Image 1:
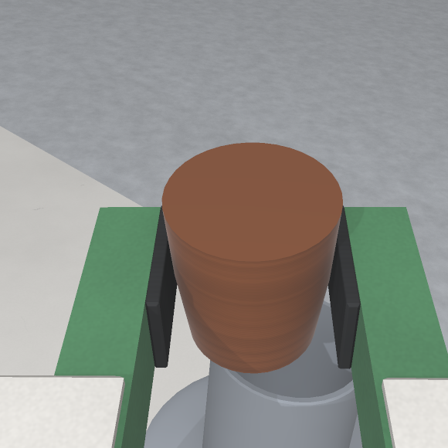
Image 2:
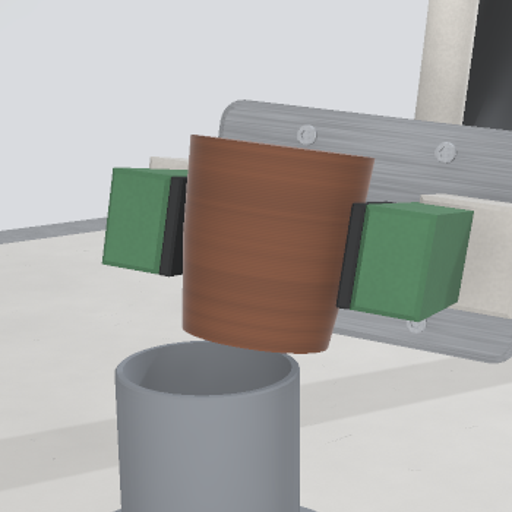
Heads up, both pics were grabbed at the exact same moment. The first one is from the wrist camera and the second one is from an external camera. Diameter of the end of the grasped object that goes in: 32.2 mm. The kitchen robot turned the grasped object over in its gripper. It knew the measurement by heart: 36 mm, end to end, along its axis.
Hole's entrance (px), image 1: (291, 340)
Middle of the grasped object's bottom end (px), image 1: (252, 318)
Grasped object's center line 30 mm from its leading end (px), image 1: (252, 219)
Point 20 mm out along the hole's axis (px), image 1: (302, 270)
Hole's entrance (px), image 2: (206, 366)
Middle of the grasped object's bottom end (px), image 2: (254, 336)
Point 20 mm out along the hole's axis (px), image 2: (204, 266)
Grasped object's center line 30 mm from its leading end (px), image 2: (277, 179)
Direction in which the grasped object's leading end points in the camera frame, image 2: [-0.13, 0.97, 0.20]
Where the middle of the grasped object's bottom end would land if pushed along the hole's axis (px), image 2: (255, 370)
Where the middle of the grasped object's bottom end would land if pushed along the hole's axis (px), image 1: (249, 341)
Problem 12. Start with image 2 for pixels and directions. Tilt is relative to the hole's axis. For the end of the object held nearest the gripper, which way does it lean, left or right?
right
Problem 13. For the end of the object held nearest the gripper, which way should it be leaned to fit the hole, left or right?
left
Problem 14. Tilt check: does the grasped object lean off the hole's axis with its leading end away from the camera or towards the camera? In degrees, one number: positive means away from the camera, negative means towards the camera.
-7
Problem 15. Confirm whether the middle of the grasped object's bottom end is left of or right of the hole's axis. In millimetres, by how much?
Right, 9.3 mm
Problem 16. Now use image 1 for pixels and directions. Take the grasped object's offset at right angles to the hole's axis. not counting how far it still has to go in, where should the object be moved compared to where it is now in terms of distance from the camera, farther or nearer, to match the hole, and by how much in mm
farther, 2.5 mm
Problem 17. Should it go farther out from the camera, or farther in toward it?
Farther out from the camera, 2.5 mm.
